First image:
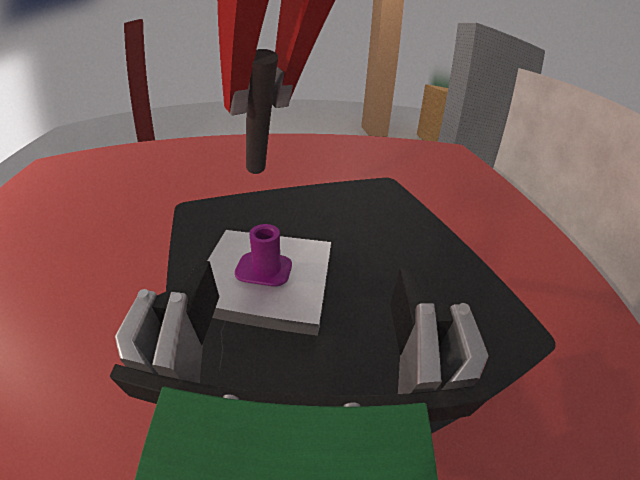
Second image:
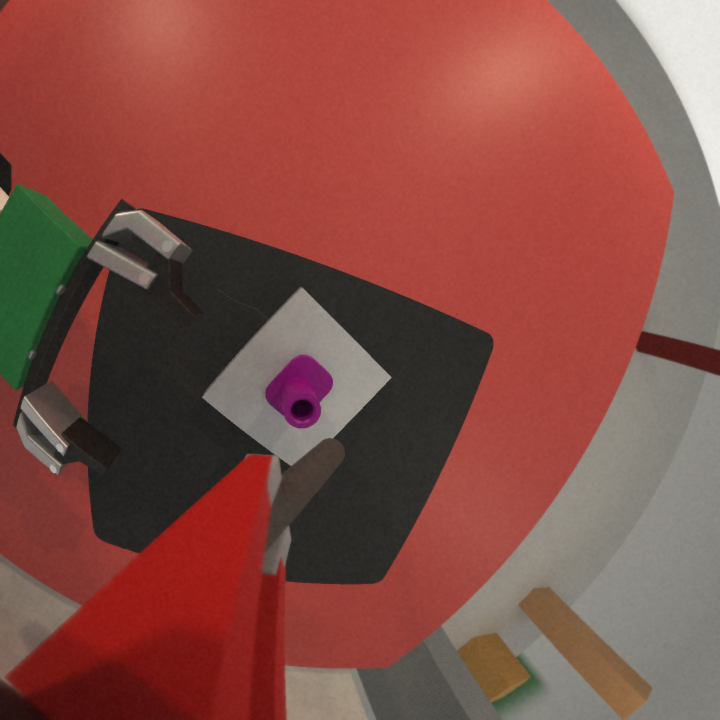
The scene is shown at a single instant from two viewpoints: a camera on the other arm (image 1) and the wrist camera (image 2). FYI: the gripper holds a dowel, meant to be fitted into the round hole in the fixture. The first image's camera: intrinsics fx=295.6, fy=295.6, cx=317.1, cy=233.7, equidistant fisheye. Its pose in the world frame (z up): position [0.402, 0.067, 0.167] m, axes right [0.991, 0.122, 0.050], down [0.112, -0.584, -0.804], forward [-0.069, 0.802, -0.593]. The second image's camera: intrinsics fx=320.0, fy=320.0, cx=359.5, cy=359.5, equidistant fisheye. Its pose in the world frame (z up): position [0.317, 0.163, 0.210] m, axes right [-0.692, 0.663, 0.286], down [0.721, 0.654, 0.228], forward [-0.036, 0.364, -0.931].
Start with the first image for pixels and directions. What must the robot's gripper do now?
Swing the dowel's back end 3° to the left and 31° further from the camera, pivoting on its tip. Move the dowel 3 mm to the right and 5 mm nearer to the camera. Then slide it straight in.
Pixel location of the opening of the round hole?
[264, 232]
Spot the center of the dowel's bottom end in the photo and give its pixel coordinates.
[255, 165]
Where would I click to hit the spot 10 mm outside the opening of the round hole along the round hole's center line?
[263, 220]
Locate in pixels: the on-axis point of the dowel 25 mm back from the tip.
[257, 139]
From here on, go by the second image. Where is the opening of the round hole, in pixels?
[302, 411]
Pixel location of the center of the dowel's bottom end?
[331, 451]
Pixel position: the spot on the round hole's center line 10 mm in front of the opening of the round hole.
[304, 418]
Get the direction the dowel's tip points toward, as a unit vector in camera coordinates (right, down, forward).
[0.22, -0.04, 0.97]
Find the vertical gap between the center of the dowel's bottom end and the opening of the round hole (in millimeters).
47 mm
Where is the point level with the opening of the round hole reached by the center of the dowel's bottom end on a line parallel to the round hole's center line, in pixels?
[313, 410]
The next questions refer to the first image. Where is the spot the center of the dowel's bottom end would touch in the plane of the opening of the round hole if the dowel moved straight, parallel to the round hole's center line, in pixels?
[259, 228]
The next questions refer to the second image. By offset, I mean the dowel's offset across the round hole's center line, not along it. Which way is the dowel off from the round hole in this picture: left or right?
right
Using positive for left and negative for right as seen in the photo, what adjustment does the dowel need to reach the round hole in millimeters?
+6 mm
